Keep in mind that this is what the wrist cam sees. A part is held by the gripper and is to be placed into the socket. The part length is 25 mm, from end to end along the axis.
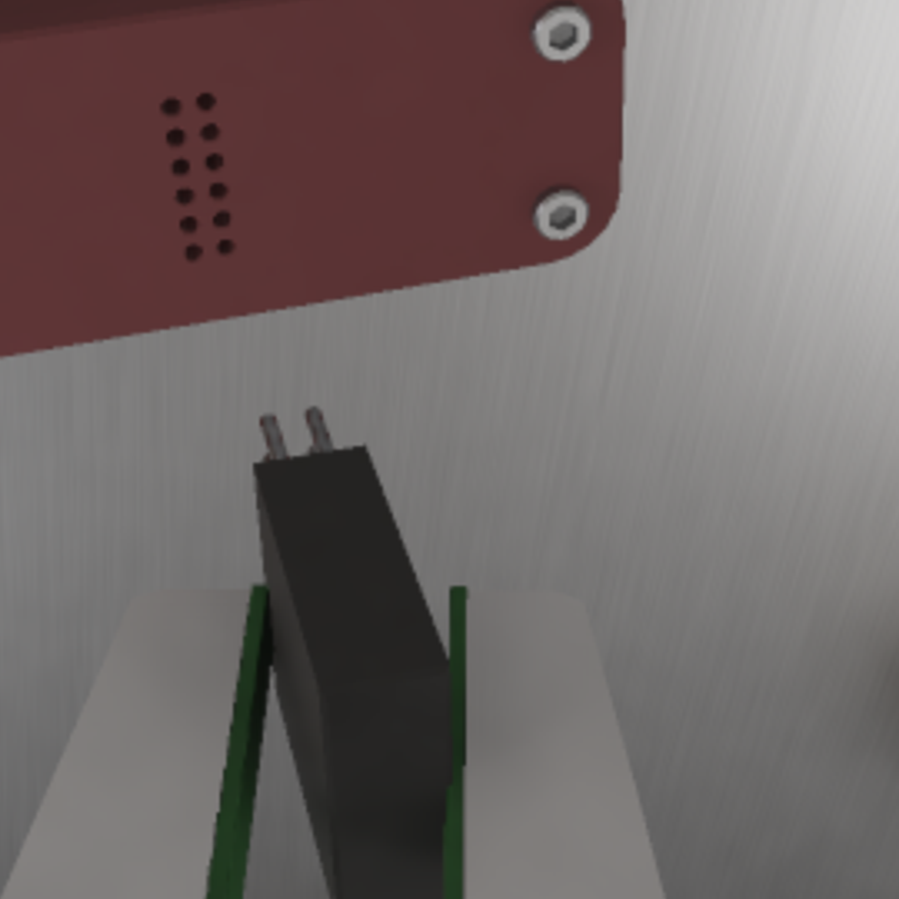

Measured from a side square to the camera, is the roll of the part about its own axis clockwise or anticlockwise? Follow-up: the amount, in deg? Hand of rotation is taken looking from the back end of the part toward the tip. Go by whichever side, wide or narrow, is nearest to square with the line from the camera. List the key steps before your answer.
Across its tip, its midline runs from (268, 513) to (328, 503)
Square to the camera, that would run from (268, 517) to (327, 498)
So it's rolled about 10° clockwise
Answer: Clockwise, 10°
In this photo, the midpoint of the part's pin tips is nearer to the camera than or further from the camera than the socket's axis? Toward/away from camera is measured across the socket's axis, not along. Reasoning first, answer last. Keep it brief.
Tip at (298, 508), socket at (199, 179)
Gap along the axis ≈ 40.5 mm
Pushed straight in, it lands at (198, 160)
Its miss has a component of 18.9 px nearer to the camera
Scale that way ≈ 11.65 px/mm
Offset = 18.9 / 11.65 = 1.6 mm
Answer: Nearer
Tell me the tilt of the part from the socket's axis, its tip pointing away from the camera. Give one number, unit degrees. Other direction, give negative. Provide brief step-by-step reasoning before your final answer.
Tip at (298, 508)
20 mm back along its center line: (372, 741)
If it were straight, that would be at (371, 764)
The difference has a component of 20.7 px nearer to the camera
At about 13.1 px/mm, that's 20.7 / 13.1 = 1.6 mm
Its back end leans asin(1.6 / 20) = 5° that way, so its tip points further from the camera
Answer: 5
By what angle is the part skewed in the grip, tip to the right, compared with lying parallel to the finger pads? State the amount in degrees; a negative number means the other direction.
-15
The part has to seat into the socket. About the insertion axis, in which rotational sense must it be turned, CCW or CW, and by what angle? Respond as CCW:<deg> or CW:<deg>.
CCW:2
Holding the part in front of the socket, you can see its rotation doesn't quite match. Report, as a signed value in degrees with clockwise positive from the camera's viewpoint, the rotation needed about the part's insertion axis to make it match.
-2 degrees
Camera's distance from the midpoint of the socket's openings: 14.0 cm
